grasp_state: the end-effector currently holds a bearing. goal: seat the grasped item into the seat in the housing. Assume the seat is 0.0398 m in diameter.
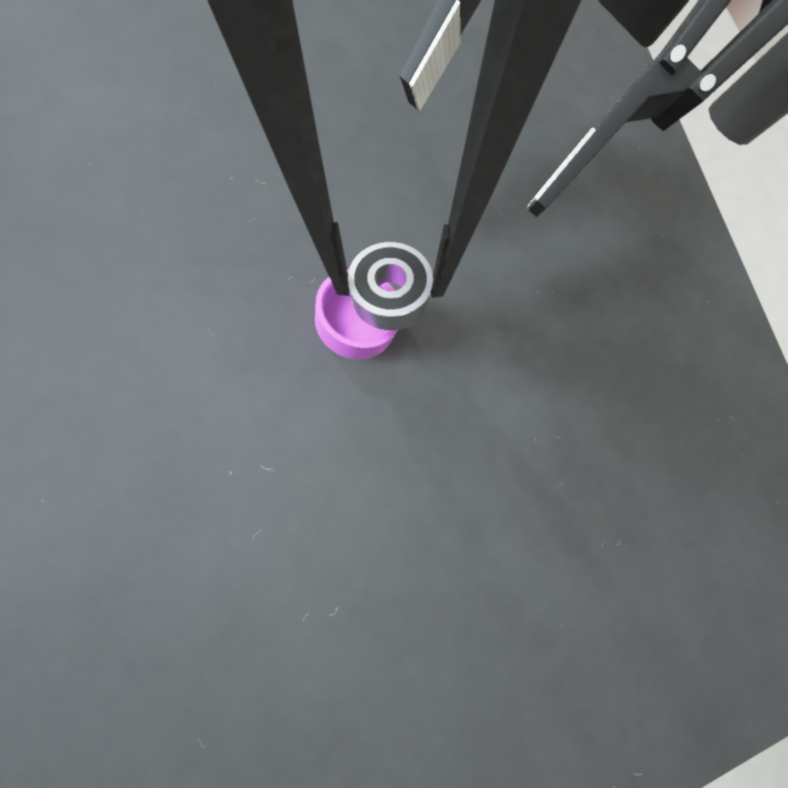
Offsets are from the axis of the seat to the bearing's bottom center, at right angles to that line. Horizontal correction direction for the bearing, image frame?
left
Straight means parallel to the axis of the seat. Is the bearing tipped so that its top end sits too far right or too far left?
left
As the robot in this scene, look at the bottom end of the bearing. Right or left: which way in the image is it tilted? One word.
right
